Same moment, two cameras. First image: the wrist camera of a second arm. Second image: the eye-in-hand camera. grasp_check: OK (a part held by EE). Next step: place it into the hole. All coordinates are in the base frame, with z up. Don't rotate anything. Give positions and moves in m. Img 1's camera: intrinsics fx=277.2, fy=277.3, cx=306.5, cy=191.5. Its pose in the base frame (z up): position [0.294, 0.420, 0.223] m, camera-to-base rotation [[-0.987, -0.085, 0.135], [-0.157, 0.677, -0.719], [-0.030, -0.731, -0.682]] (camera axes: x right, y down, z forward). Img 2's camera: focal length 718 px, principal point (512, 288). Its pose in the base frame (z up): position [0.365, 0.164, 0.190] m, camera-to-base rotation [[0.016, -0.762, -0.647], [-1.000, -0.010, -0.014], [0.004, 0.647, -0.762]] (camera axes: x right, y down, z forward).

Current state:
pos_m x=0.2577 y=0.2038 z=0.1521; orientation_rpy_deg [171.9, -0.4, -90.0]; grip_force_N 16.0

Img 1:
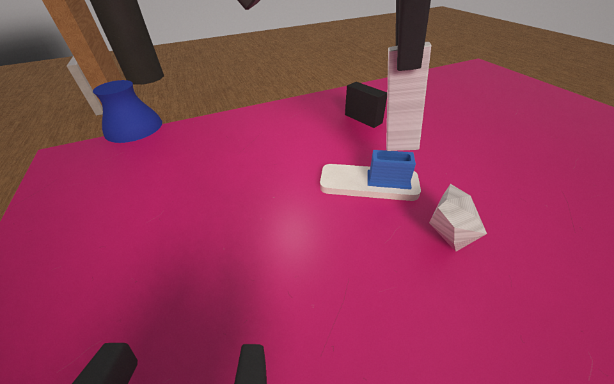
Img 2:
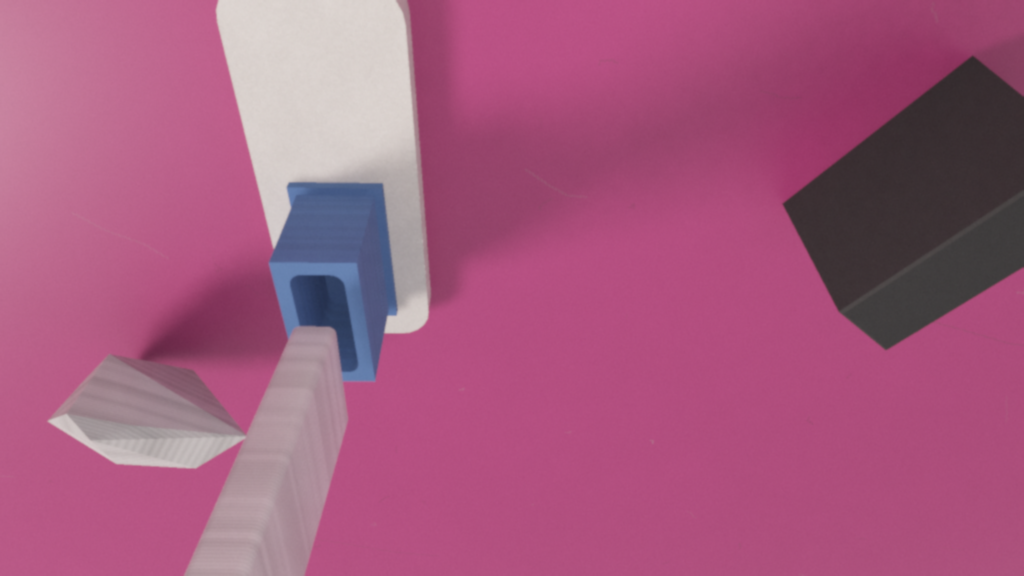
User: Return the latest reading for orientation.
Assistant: [171.9, -0.4, -90.0]

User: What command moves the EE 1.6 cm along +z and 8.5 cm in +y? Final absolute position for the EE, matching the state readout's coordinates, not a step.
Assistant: x=0.2577 y=0.2888 z=0.1681
